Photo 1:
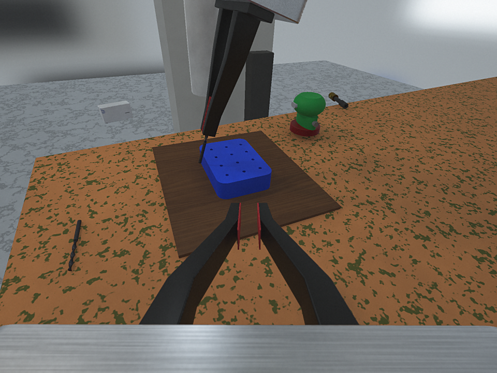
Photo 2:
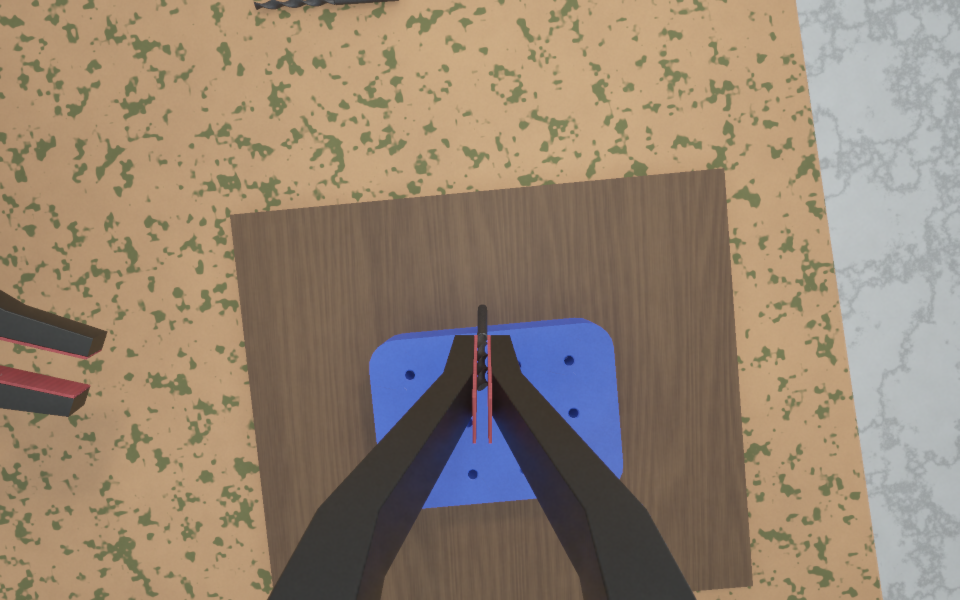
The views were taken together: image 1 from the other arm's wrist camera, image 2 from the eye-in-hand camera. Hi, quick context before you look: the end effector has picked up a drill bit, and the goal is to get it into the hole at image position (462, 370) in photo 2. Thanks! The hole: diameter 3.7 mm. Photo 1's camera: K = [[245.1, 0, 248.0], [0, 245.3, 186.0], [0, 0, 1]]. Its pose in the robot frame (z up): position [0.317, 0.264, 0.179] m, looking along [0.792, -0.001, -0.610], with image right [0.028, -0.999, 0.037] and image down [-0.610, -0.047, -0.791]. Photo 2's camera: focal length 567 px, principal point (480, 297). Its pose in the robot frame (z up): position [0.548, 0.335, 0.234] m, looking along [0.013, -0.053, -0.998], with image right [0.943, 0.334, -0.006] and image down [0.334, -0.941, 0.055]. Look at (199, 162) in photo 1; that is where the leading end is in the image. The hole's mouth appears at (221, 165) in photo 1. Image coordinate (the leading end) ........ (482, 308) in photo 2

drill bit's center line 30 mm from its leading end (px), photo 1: (205, 139)
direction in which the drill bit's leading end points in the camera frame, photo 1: [-0.32, 0.80, 0.50]
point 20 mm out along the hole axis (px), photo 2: (460, 381)
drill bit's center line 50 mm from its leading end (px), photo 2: (482, 373)
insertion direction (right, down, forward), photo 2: [0.01, -0.05, 1.00]
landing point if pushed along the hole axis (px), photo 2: (482, 307)
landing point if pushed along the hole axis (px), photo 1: (199, 164)
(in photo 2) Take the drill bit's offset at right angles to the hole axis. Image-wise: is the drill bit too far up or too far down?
Too far up
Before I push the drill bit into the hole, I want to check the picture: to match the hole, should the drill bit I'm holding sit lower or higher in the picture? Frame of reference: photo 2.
lower
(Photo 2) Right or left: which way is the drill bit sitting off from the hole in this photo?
right
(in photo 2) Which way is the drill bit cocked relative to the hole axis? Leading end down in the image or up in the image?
up
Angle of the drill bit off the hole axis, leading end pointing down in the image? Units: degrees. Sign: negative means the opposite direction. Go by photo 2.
-17.3
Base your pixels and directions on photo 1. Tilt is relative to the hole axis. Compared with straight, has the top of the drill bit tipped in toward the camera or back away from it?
It has tipped 2.9 degrees back away from the camera.
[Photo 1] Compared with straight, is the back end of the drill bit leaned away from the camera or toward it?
Away from the camera
